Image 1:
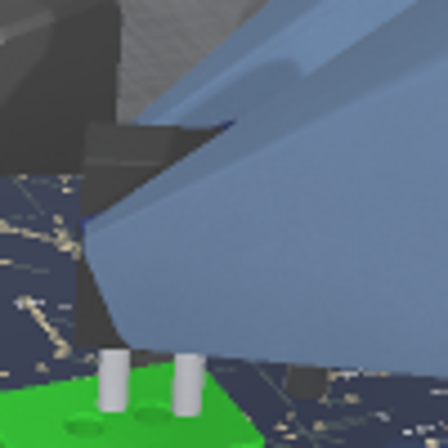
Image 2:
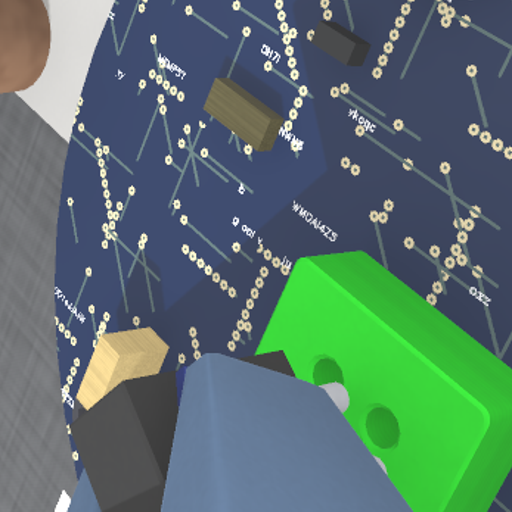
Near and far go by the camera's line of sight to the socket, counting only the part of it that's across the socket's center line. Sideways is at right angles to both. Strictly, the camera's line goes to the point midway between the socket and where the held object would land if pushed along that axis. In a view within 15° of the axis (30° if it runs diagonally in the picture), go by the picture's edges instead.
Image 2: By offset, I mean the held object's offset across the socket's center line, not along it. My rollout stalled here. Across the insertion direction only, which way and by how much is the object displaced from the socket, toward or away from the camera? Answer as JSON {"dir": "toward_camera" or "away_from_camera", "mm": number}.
{"dir": "toward_camera", "mm": 0.7}
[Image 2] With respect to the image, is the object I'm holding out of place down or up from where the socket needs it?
down
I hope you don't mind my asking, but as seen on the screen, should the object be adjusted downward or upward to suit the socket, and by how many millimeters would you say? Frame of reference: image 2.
Upward, 3.0 mm
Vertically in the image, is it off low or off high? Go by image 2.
Low
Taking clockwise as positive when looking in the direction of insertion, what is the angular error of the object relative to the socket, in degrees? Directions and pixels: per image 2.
25°
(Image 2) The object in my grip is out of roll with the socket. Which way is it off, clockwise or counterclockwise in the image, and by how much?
Clockwise, by 25°.
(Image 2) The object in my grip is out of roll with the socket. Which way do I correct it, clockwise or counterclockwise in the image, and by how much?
Counterclockwise, by 25°.
